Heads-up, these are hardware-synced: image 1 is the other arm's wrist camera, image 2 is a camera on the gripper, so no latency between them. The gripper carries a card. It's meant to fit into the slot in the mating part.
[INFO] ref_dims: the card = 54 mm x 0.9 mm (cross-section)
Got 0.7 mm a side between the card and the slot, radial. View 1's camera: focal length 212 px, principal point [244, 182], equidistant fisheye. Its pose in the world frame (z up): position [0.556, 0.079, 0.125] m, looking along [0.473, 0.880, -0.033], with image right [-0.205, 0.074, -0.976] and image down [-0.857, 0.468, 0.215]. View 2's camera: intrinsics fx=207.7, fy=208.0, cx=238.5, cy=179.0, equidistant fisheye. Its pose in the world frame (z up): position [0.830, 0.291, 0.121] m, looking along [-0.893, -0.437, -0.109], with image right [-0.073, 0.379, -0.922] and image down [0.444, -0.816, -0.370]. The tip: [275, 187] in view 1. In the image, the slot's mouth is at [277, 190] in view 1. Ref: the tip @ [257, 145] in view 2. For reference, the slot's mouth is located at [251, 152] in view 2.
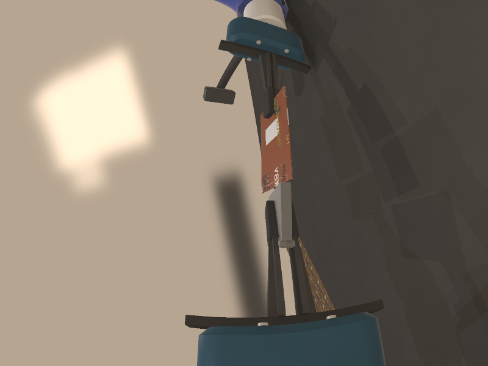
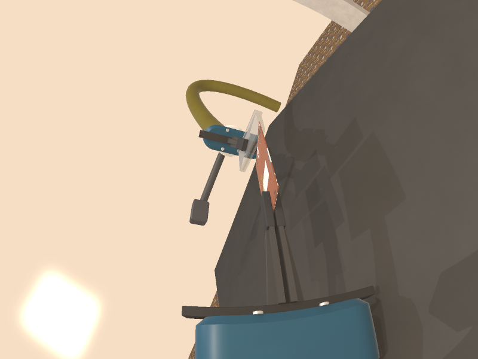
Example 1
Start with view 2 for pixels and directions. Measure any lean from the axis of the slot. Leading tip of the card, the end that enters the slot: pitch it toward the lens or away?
Toward the lens

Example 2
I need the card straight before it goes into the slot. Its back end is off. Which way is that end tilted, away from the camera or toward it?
Toward the camera.

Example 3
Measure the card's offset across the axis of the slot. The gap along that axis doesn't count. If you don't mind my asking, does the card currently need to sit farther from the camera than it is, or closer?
farther

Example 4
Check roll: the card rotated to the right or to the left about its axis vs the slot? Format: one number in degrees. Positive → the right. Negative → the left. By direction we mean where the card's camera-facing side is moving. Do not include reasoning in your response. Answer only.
-19

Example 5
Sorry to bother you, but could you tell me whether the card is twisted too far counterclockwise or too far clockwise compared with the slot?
Counterclockwise
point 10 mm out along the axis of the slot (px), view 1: [277, 178]
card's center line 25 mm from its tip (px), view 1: [274, 158]
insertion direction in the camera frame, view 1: [0.00, 0.97, -0.22]
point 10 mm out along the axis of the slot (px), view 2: [252, 158]
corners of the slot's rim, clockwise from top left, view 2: [260, 131], [262, 131], [243, 170], [242, 170]
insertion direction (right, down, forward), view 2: [-0.03, -0.71, 0.70]
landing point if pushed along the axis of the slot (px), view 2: [257, 141]
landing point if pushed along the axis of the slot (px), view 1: [275, 194]
